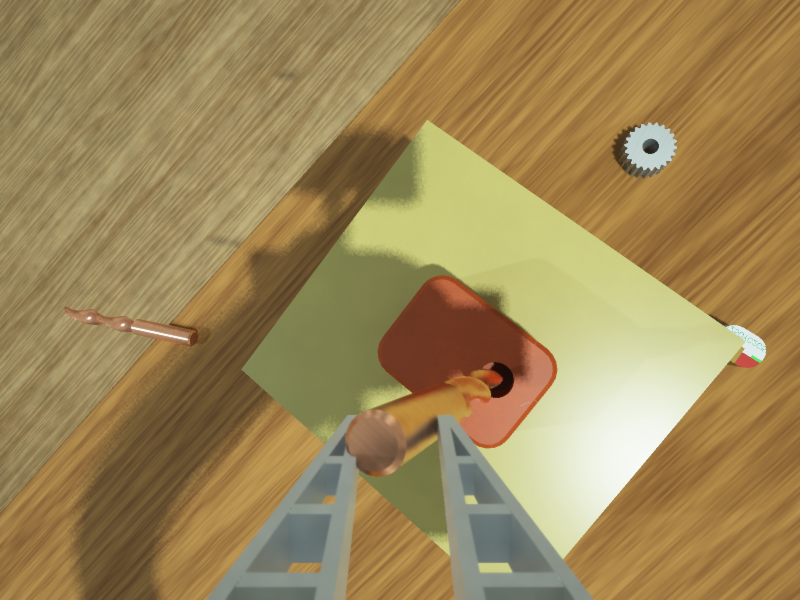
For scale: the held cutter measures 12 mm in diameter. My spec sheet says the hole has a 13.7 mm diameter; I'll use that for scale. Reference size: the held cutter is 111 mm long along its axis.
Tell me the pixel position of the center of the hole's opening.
(495, 380)
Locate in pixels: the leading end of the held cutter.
(487, 382)
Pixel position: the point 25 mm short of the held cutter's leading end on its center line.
(473, 389)
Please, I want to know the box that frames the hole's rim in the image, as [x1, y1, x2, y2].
[477, 362, 513, 398]
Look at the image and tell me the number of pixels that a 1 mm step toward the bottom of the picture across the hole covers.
2.6
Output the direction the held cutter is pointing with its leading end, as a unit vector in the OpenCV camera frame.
[0.34, 0.05, 0.94]
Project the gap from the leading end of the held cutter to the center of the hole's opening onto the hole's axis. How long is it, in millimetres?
Can't tell exactly when looking along the axis: probably 0 to 20 mm. A look from the side would help.
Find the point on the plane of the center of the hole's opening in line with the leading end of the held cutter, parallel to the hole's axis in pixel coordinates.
(487, 381)
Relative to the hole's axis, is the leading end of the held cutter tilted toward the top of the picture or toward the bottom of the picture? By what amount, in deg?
0°
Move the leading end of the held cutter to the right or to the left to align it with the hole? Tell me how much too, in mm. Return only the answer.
3 mm right
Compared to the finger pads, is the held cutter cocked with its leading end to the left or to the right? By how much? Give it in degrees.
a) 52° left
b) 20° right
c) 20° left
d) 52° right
b
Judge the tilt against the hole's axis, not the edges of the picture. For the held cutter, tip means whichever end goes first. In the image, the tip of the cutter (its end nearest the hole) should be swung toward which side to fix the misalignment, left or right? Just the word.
left
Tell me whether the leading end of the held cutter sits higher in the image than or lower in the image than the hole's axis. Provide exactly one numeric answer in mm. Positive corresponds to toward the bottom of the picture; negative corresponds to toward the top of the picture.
0
